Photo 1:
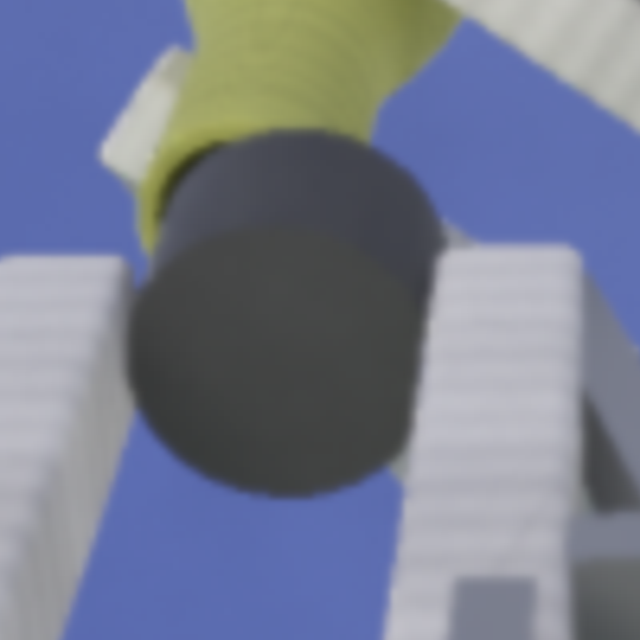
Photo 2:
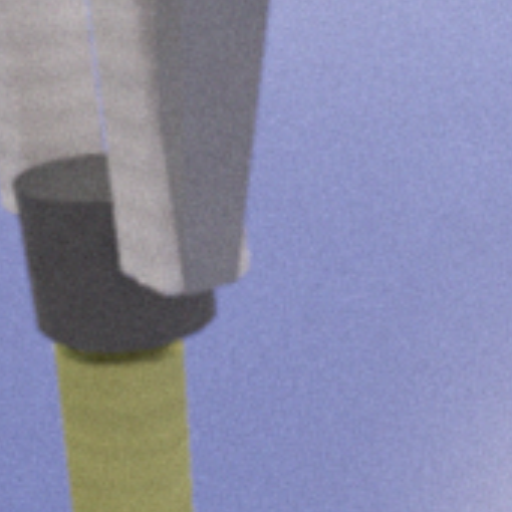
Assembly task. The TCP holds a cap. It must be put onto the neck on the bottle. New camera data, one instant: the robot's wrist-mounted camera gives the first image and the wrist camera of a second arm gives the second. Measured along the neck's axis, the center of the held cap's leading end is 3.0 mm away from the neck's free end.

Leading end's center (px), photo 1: [305, 257]
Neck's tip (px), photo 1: [242, 220]
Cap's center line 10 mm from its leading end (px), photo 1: [282, 354]
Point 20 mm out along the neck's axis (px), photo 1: [184, 402]
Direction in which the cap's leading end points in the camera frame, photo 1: [0.01, -0.47, 0.88]
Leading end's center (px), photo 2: [127, 319]
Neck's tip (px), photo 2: [119, 341]
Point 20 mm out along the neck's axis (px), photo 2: [97, 79]
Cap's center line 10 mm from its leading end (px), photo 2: [111, 189]
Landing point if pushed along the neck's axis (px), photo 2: [130, 355]
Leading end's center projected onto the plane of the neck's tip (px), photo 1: [312, 232]
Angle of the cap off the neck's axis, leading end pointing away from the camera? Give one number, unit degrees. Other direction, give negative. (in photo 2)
1
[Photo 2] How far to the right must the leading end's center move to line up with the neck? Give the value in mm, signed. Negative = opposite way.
-0.8
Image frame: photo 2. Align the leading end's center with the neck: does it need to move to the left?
Yes
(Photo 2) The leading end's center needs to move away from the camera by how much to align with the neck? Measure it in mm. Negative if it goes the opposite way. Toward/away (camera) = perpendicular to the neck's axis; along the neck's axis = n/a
3.4
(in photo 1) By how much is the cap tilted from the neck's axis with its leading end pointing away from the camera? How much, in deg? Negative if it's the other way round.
-3
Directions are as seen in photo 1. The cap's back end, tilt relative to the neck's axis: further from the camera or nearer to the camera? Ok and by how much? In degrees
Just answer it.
Further, 3 degrees
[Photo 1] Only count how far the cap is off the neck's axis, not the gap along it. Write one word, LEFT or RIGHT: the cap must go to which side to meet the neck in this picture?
LEFT
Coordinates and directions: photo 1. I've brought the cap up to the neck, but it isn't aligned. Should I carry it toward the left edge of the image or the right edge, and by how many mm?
The left edge, 3.5 mm
